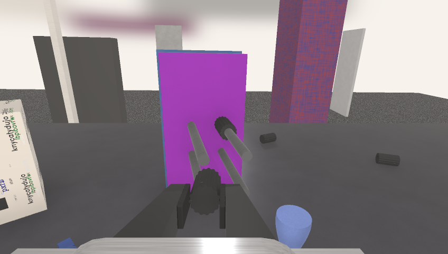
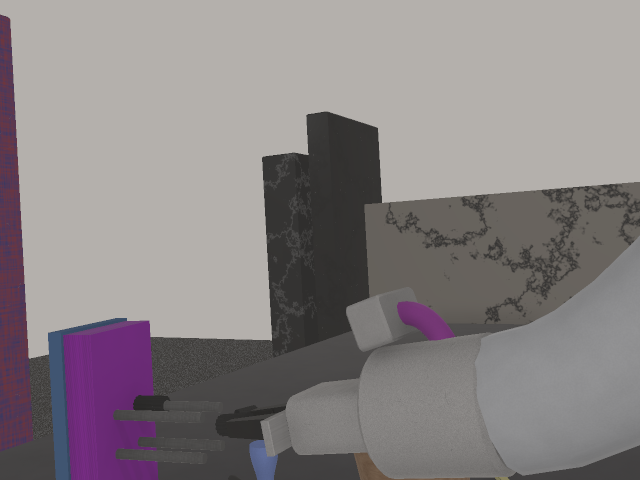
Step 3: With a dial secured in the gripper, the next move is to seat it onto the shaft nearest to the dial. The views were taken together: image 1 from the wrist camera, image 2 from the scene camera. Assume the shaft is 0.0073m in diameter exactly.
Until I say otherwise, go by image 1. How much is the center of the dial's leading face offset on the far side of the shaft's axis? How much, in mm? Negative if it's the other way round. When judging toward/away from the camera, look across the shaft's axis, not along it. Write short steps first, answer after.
Image 1: leading end at (208, 180), shaft at (203, 160)
Image 2: leading end at (222, 425), shaft at (202, 417)
Let g be the gap along the axis, d the offset away from image 1's camera, and s the offset to the right in image 1
s ≈ -1.3 mm
In image 1 it looks 11.0 mm out along the axis: 0.48 g + 0.88 d + 0.01 s = 11.0
In image 2 it looks 13.8 mm out along the axis: 0.88 g + 0.25 d + 0.39 s = 13.8
Solving: g = 15.0 mm, d = 4.3 mm
So: 4.3

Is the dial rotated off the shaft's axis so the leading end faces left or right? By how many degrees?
Right, 11 degrees

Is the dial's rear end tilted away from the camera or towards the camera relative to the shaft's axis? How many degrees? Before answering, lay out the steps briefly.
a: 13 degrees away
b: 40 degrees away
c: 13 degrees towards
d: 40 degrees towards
Leading end at (208, 180)
20 mm back along its center line: (205, 196)
If it were straight, that would be at (215, 202)
The difference has a component of 7.5 px towards the camera
At about 1.71 px/mm, that's 7.5 / 1.71 = 4.4 mm
Its rear end leans asin(4.4 / 20) = 13° that way, so its leading end points away from the camera
So: c
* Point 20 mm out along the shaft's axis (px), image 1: (209, 177)
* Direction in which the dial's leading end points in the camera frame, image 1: [0.00, -0.17, 0.99]
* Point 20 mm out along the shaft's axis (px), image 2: (228, 418)
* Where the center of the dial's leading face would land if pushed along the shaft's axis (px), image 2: (203, 424)
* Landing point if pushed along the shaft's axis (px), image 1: (203, 167)
